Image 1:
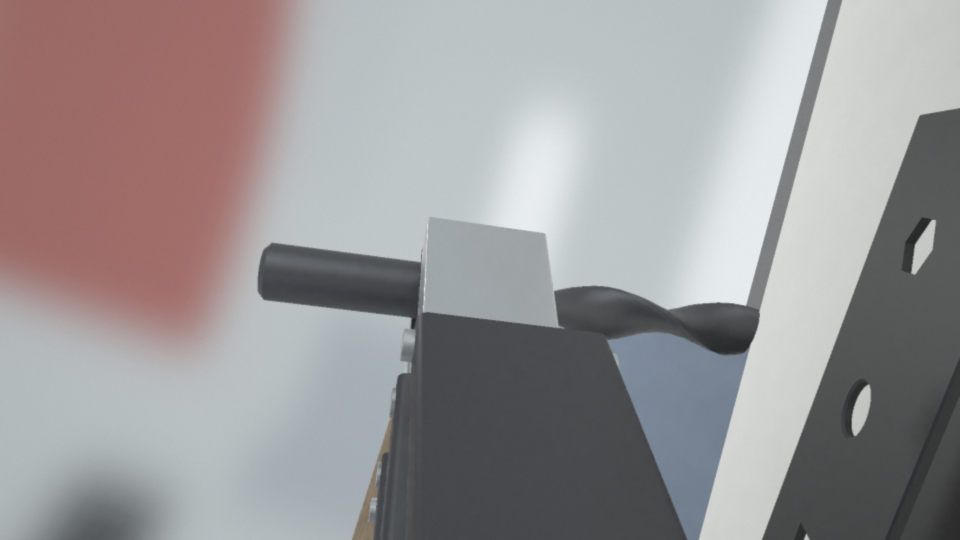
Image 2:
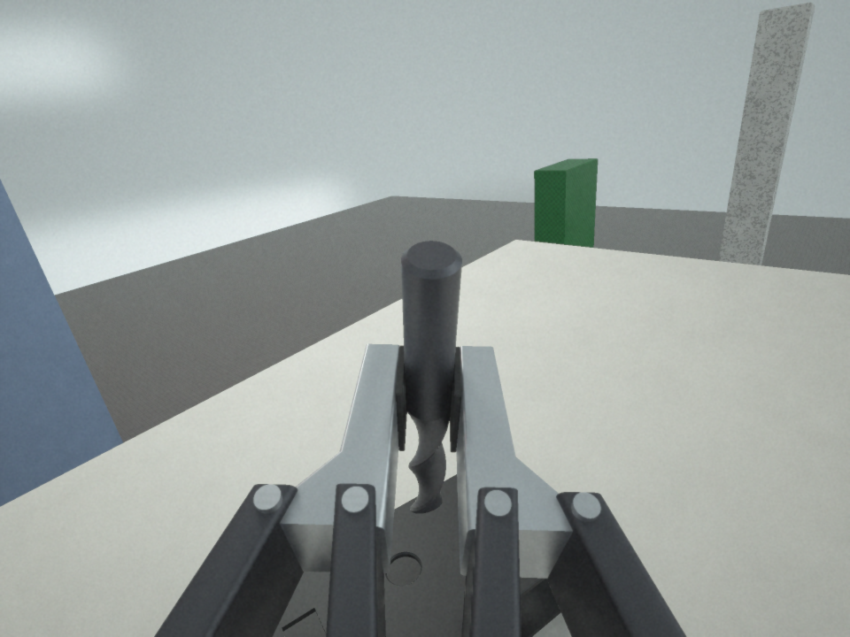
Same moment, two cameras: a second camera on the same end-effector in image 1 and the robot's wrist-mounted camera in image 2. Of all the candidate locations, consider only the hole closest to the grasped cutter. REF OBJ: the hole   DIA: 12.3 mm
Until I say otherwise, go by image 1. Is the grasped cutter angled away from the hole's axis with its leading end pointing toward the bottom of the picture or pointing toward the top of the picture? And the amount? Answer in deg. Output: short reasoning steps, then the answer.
Leading end at (748, 331)
50 mm back along its center line: (522, 303)
If it were straight, that would be at (525, 267)
The difference has a component of 35.7 px toward the bottom of the picture
At about 4.63 px/mm, that's 35.7 / 4.63 = 7.7 mm
Its back end leans asin(7.7 / 50) = 9° that way, so its leading end points toward the top of the picture
=> up, 9°

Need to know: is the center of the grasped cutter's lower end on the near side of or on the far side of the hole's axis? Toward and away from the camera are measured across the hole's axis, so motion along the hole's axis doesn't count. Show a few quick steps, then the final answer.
Image 1: leading end at (748, 331), hole at (855, 408)
Image 2: leading end at (426, 505), hole at (403, 568)
Let g be the gap along the axis, d the offset away from image 1's camera, and s the offset downward in image 1
s ≈ -9.4 mm
In image 1 it looks 22.7 mm out along the axis: 0.93 g + 0.36 d + 0.01 s = 22.7
In image 2 it looks 11.1 mm across the axis (right is positive): -0.55 d - 0.84 s = 11.1
Solving: g = 26.8 mm, d = -5.8 mm
=> near side

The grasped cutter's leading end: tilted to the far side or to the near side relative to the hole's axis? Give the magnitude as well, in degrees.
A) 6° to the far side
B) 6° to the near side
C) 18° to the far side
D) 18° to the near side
C
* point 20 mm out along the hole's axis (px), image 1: (761, 380)
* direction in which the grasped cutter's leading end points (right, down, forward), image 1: [0.98, 0.13, 0.14]
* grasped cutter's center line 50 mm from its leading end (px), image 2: (428, 418)
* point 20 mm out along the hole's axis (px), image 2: (396, 527)
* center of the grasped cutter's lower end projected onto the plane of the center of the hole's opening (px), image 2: (433, 560)
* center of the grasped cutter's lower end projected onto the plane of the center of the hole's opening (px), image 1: (878, 369)
